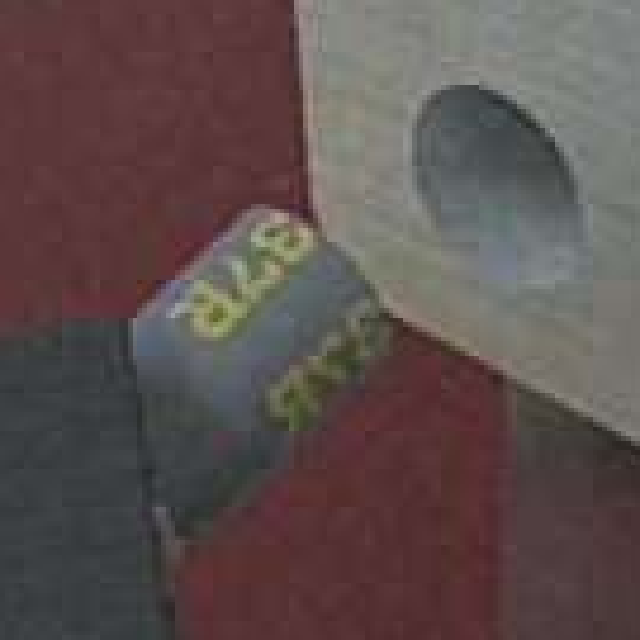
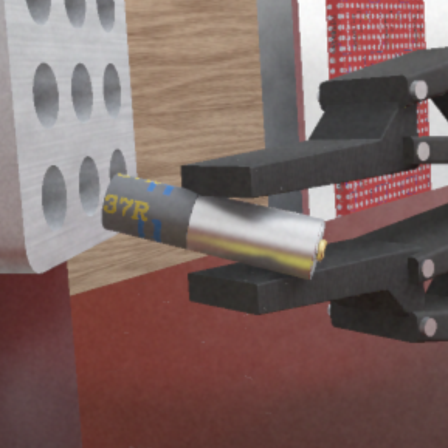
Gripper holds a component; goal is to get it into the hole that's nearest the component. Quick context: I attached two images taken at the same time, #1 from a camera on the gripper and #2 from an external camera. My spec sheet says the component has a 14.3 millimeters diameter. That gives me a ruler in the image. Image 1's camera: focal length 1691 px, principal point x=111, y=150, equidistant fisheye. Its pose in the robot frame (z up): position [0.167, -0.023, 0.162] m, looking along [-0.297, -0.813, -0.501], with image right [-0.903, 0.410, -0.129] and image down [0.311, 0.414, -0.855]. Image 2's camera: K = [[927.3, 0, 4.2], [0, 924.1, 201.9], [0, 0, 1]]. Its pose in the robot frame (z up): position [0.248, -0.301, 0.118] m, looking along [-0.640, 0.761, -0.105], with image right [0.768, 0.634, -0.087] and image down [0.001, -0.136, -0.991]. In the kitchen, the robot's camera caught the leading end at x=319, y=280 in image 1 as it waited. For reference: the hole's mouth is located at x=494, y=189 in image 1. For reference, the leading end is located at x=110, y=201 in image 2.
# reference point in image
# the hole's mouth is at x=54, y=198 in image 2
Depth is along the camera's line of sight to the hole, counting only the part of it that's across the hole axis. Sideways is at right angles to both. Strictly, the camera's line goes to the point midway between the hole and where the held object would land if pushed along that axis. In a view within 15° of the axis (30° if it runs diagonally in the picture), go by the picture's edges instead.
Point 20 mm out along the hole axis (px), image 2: x=129, y=195
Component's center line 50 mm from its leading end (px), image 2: x=318, y=249
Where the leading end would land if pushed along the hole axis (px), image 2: x=50, y=203
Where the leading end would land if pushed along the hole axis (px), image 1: x=466, y=187

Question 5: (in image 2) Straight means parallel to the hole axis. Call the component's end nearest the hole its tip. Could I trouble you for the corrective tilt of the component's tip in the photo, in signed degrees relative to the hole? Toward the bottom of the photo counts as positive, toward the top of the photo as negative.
+15°

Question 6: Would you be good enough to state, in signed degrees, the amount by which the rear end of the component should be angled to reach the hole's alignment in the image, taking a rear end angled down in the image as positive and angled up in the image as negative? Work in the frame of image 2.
-15°
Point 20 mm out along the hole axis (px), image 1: x=307, y=310
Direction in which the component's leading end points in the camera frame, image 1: [0.70, -0.62, 0.35]

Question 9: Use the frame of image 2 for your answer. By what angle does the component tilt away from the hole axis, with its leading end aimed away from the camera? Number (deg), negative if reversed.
-3

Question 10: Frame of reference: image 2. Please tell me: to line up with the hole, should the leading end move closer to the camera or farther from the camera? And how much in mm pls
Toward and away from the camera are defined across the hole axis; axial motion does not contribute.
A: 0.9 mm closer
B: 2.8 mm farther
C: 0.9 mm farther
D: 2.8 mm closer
B
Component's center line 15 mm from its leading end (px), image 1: x=174, y=421
